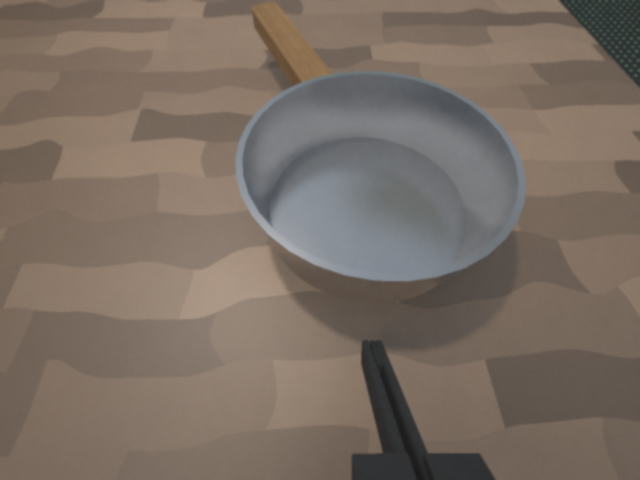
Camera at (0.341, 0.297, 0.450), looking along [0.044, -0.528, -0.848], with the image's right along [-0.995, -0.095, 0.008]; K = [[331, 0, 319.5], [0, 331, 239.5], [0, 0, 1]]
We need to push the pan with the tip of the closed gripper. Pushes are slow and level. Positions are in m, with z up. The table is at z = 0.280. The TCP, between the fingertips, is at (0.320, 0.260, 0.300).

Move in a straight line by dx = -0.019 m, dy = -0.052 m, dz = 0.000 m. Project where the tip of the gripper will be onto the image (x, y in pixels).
(409, 255)

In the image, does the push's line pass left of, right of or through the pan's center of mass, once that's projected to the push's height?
Right of it

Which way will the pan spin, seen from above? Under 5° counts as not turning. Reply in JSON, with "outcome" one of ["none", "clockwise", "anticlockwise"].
{"outcome": "anticlockwise"}
